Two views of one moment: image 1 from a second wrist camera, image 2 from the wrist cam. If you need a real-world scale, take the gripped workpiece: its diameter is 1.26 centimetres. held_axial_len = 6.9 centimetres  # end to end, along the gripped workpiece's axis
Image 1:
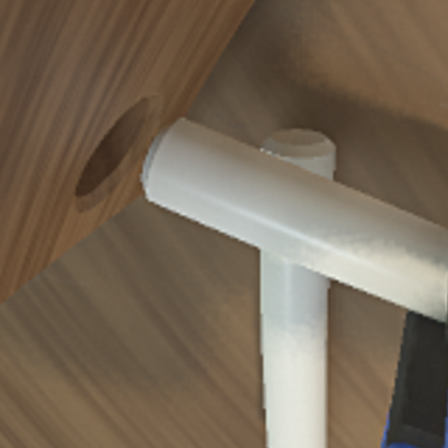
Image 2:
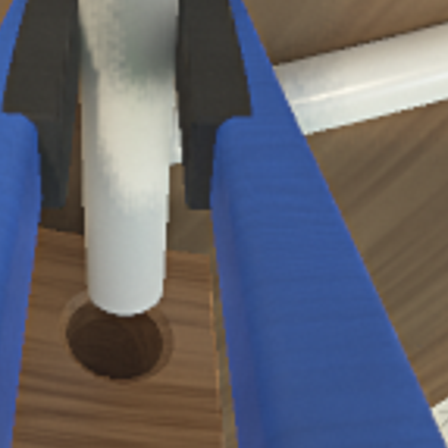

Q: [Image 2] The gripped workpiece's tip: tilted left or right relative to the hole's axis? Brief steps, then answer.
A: Tip at x=125, y=292
50 mm back along its center line: x=128, y=32
If it were straight, that would be at x=216, y=58
The difference has a component of 92.5 px left
At about 7.84 px/mm, that's 92.5 / 7.84 = 11.8 mm
Its back end leans asin(11.8 / 50) = 14° that way, so its tip points right
Answer: right

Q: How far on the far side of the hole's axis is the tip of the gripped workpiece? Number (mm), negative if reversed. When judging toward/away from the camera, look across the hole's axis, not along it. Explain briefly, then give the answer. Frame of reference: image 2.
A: Image 2: tip at x=125, y=292, hole at x=116, y=333
Image 1: tip at x=157, y=155, hole at x=119, y=153
Let g be the gap along the axis, d the offset away from image 2's camera, and s the offset to the right in image 2
s ≈ -1.3 mm
In image 2 it looks 7.0 mm out along the axis: 0.58 g + 0.82 d + 0.01 s = 7.0
In image 1 it looks 4.7 mm out along the axis: 0.96 g + 0.28 d + 0.08 s = 4.7
Solving: g = 3.2 mm, d = 6.3 mm
Answer: 6.3
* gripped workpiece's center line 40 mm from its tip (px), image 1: x=412, y=262
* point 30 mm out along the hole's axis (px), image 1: x=293, y=284
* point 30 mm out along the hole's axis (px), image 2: x=165, y=216
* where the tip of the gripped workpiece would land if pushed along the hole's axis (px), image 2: x=120, y=302
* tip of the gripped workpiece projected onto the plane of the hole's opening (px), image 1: x=141, y=142

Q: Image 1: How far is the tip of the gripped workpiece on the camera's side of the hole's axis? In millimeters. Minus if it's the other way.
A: -5.8

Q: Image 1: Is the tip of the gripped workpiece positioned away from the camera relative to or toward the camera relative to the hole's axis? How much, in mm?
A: away, 5.8 mm

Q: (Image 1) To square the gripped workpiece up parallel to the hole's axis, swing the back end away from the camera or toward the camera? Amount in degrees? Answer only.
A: away, 3 degrees
